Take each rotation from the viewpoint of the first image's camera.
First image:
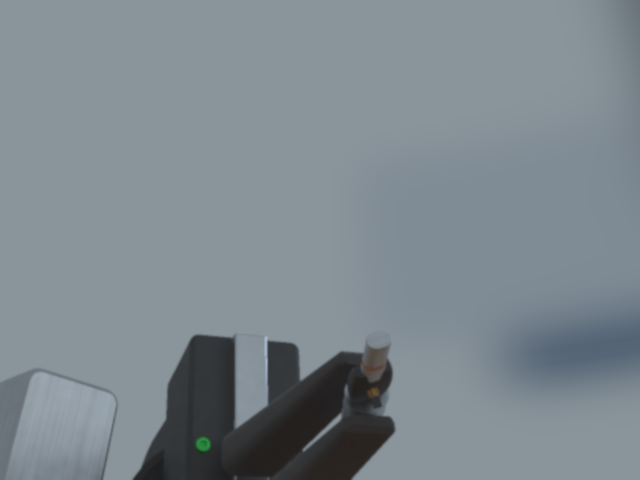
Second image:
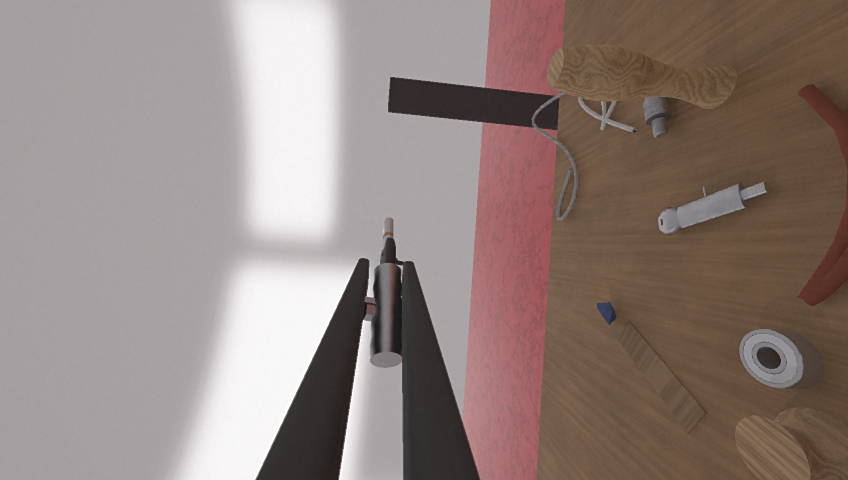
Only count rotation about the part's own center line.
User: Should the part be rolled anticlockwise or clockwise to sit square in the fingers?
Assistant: clockwise
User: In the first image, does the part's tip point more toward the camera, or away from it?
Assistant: toward
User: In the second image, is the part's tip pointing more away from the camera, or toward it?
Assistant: away
